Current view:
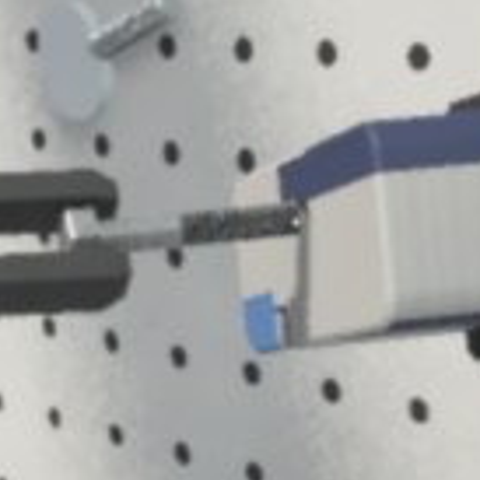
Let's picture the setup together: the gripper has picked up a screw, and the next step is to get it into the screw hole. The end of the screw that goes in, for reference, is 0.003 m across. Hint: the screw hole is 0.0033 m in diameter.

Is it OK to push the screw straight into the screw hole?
Yes. It's lined up and straight, so push it straight in.
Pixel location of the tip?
(297, 218)
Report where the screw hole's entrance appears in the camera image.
(303, 217)
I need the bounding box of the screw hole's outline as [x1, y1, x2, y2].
[296, 197, 310, 237]
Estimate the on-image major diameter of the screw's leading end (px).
36 px
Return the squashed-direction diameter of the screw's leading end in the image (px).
13 px
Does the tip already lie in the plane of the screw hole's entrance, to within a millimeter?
yes
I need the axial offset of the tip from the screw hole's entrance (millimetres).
0.5 mm
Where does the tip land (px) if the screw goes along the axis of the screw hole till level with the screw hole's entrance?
(303, 218)
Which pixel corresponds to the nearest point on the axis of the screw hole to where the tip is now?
(298, 218)
